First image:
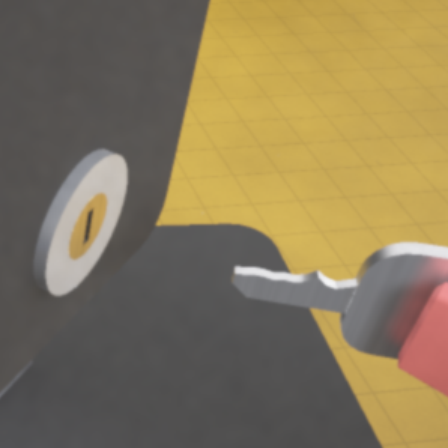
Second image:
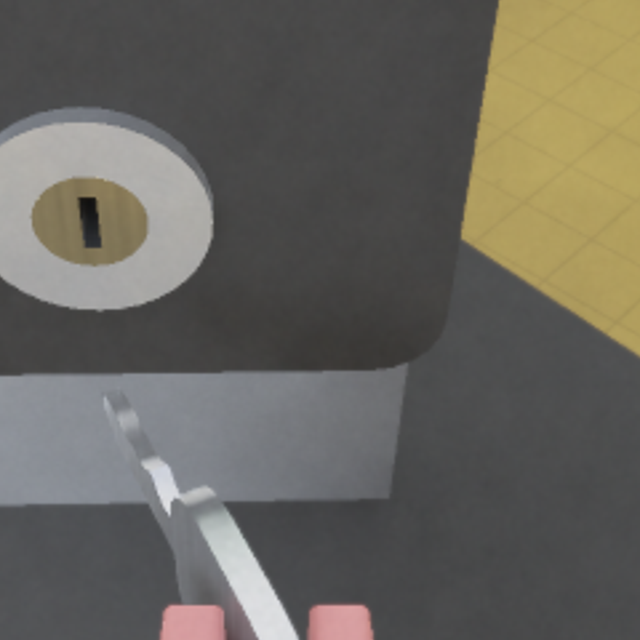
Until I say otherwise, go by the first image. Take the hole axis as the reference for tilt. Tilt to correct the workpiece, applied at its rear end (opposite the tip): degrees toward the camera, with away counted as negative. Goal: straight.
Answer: 19°
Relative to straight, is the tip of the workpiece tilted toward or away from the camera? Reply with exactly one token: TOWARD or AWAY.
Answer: TOWARD
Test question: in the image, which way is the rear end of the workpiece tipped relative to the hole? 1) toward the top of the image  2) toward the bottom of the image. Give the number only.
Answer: 1
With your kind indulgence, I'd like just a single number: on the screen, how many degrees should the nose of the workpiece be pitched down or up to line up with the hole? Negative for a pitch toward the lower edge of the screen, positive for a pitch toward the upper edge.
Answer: +15°
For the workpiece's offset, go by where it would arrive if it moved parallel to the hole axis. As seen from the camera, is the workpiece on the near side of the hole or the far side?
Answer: far
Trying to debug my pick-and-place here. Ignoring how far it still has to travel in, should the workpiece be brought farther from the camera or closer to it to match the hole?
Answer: Closer
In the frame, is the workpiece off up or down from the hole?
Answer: up
